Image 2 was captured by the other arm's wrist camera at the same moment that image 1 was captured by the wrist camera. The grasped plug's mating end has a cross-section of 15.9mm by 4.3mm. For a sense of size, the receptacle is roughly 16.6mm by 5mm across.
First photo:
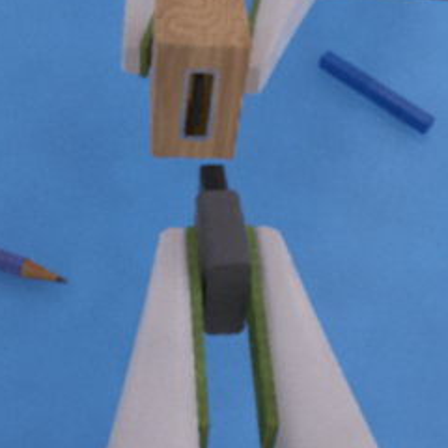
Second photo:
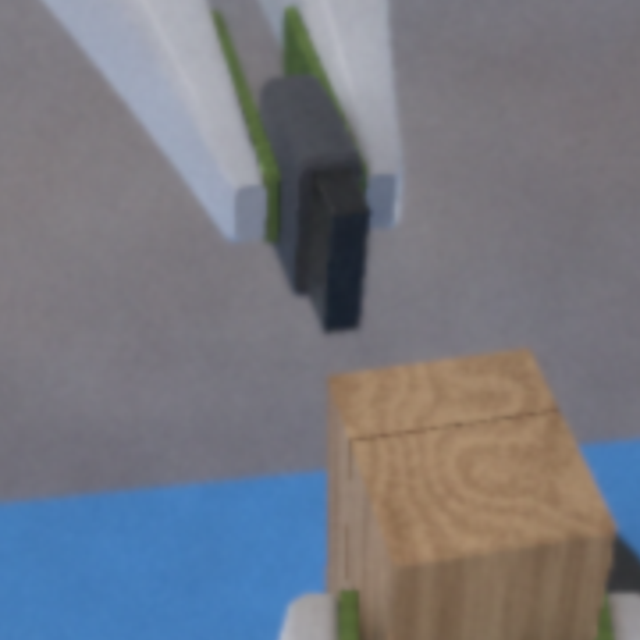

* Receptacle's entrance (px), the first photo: (198, 105)
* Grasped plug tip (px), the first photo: (209, 197)
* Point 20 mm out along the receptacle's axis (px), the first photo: (203, 171)
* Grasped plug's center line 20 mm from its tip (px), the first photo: (223, 278)
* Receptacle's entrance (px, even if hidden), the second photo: (420, 484)
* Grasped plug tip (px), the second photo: (347, 274)
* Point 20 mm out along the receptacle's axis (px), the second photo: (370, 355)
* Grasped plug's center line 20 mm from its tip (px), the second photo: (298, 167)
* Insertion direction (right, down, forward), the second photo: [0.21, 0.72, -0.67]
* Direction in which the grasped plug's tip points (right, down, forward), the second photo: [0.26, 0.74, -0.62]
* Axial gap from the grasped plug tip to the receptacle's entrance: 30.2 mm
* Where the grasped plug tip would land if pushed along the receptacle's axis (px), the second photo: (419, 461)
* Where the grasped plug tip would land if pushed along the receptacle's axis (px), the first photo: (200, 94)
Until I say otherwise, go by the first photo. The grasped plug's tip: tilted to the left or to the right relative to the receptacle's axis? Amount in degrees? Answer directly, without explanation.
Left, 3°
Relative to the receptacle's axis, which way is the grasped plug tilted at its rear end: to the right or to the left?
Right
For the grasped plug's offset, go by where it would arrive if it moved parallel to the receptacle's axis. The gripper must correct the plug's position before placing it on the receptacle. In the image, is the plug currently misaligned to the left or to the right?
To the right
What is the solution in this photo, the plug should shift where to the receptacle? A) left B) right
A
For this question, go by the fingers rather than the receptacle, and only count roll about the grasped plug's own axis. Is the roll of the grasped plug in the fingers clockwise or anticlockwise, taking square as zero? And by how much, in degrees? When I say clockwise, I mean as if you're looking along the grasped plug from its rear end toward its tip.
0°
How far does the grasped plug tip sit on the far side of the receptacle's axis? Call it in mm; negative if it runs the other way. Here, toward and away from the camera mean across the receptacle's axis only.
-2.9
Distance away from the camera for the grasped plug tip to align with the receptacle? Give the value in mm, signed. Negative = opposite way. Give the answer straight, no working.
+2.9
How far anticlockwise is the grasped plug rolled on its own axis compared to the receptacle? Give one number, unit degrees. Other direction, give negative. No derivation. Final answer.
+2
